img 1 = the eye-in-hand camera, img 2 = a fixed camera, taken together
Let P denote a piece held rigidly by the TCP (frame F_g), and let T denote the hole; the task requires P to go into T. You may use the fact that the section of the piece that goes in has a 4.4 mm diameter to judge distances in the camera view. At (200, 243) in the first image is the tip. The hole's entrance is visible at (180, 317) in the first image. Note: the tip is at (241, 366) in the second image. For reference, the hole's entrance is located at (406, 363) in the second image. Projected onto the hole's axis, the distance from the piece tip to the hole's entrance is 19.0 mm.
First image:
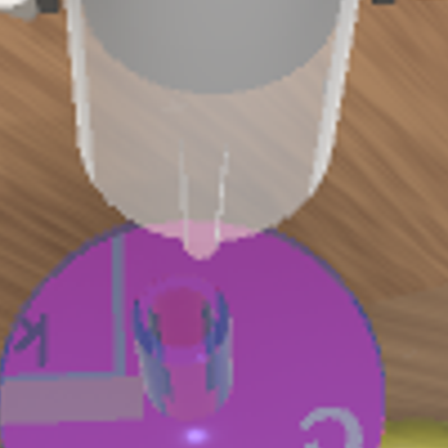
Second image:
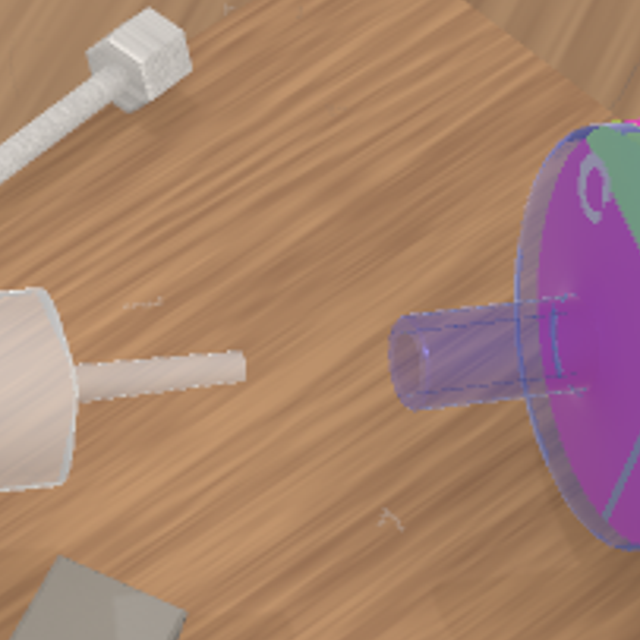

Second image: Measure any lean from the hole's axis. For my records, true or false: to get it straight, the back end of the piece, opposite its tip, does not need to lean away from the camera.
True
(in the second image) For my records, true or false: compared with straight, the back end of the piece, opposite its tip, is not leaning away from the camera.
False
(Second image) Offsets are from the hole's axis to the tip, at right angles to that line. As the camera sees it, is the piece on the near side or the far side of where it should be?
the far side
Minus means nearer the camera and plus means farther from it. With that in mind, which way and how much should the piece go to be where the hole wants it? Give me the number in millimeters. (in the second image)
-2.3 mm
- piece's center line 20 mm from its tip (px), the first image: (204, 145)
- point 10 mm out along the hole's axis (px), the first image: (176, 284)
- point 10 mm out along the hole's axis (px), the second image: (325, 373)
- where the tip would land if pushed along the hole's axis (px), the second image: (397, 347)
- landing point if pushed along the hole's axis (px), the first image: (206, 311)
